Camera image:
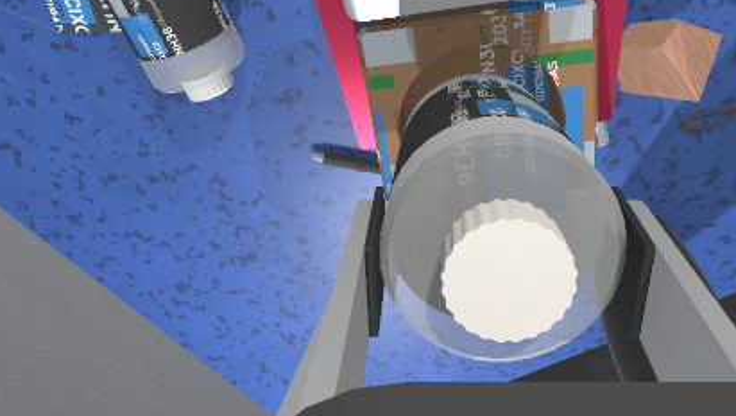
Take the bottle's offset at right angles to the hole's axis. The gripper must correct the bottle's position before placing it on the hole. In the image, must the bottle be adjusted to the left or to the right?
To the right

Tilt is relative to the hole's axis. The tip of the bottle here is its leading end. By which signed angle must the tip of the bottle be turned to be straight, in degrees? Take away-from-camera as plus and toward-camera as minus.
-7.2°

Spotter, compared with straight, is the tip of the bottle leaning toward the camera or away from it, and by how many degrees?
Away from the camera, 7.2°

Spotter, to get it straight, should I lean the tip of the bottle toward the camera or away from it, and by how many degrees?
Toward the camera, 7.2°

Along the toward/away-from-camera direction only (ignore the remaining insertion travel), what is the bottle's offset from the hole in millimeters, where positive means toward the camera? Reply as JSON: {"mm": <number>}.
{"mm": -3.1}

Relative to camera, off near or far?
Far

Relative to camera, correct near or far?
Near
